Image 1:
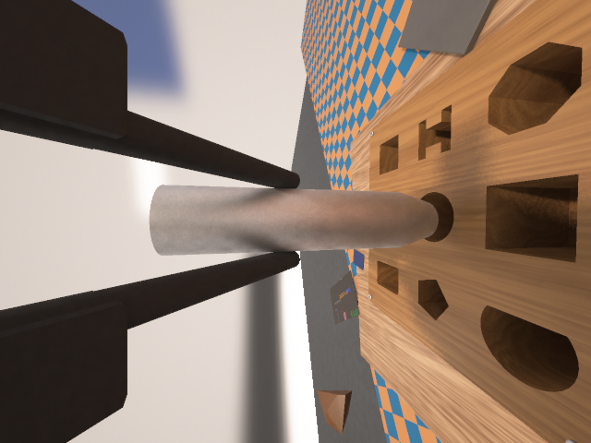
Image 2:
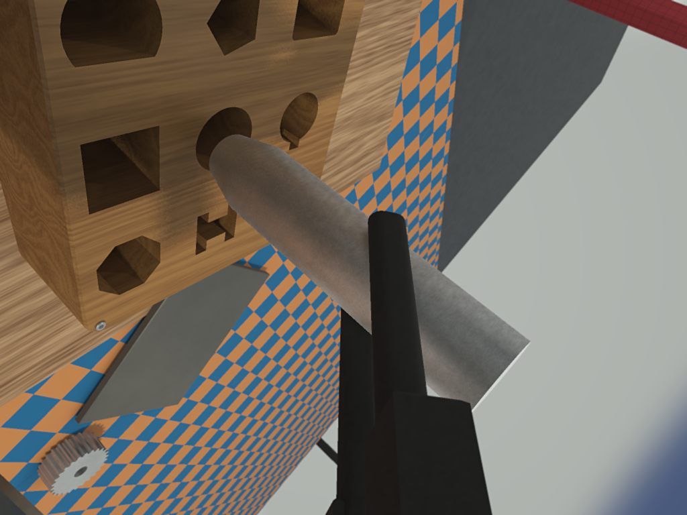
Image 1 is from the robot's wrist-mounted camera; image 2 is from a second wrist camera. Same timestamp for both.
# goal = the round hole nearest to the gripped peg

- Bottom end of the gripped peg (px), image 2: (230, 156)
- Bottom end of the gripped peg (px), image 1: (422, 219)

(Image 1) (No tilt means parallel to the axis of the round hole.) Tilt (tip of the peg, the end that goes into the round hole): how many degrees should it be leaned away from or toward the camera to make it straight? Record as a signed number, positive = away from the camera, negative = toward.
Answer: -4°

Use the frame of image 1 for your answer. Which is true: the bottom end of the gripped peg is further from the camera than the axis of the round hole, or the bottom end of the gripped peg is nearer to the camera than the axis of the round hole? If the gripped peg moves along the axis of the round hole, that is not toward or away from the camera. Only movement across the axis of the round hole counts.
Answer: Nearer

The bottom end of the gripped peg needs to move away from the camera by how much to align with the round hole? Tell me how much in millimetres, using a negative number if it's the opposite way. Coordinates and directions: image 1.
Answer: 7.1
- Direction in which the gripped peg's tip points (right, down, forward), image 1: [0.98, 0.00, 0.22]
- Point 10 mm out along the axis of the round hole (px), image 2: (242, 153)
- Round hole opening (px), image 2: (225, 140)

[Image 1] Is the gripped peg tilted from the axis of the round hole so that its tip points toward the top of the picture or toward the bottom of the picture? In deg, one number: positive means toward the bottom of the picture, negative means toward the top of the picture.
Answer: 0

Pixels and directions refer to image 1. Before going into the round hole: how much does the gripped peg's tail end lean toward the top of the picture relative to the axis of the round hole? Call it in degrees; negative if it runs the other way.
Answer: 0
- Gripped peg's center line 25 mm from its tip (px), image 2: (275, 194)
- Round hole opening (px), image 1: (431, 217)
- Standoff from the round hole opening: 11.3 mm
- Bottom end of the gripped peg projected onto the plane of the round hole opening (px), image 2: (209, 141)
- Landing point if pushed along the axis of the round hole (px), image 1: (443, 219)
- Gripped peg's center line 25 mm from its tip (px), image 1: (377, 219)
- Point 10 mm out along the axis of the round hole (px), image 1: (415, 217)
